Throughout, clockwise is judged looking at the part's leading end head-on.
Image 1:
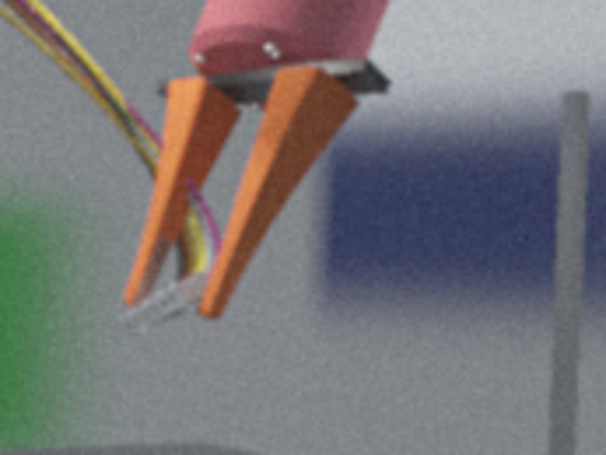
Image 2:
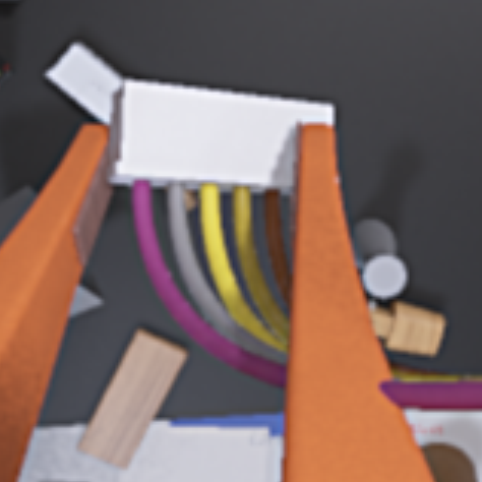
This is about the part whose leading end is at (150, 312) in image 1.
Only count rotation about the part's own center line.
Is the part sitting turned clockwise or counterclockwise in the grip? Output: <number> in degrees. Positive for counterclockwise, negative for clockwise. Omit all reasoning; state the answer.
+29
